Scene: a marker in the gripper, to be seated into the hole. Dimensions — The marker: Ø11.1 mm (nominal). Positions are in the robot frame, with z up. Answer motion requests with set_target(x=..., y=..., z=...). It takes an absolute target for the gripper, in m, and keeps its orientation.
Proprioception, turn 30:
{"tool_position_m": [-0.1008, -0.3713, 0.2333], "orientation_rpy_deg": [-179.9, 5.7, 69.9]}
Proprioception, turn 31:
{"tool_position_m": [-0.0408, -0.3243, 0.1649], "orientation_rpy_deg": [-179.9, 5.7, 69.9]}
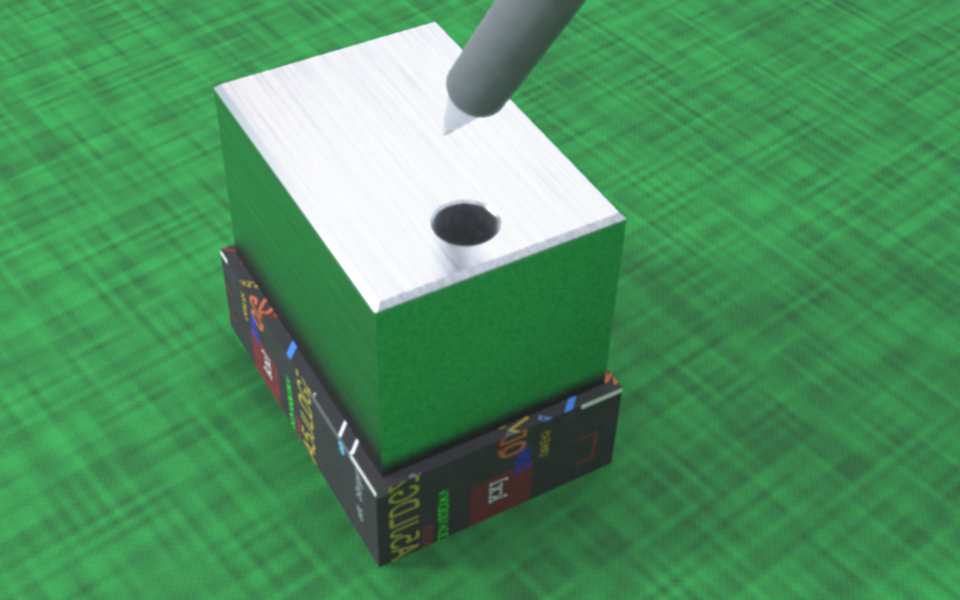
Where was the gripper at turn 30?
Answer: [-0.1008, -0.3713, 0.2333]
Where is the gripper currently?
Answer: [-0.0408, -0.3243, 0.1649]
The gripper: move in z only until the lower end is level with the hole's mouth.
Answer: set_target(x=-0.0408, y=-0.3243, z=0.1556)
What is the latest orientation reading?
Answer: [-179.9, 5.7, 69.9]
